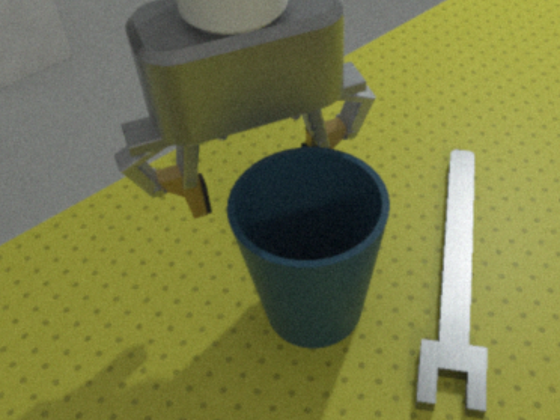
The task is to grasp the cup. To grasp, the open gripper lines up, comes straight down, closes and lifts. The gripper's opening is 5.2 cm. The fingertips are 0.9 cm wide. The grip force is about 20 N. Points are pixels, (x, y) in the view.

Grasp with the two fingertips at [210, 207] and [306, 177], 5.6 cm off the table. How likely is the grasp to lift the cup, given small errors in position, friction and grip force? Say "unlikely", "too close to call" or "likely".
unlikely
